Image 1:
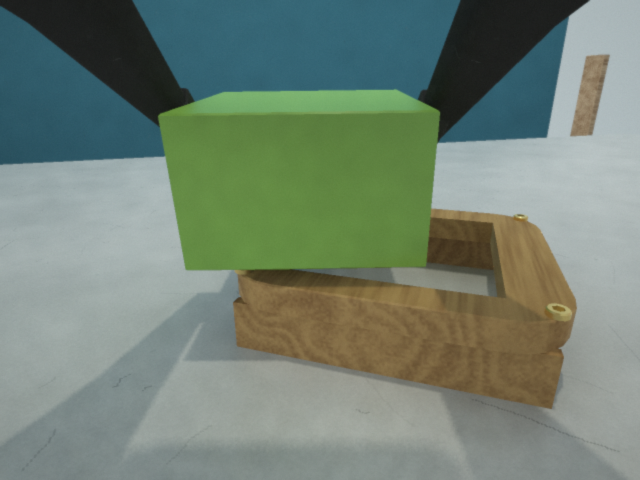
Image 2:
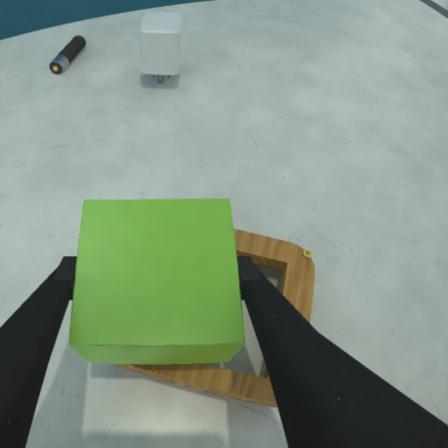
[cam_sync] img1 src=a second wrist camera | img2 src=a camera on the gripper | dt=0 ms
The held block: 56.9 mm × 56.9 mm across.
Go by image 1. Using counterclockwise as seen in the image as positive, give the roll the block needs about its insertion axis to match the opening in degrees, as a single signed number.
-17.7
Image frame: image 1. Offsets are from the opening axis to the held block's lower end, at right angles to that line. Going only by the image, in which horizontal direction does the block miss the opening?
Leftward
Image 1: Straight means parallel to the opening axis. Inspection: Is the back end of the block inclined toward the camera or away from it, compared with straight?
The back end is inclined 3.8° toward the camera.
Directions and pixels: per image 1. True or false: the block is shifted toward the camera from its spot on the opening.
True
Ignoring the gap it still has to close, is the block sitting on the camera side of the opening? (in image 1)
Yes
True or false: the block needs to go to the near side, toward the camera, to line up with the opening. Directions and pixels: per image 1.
False
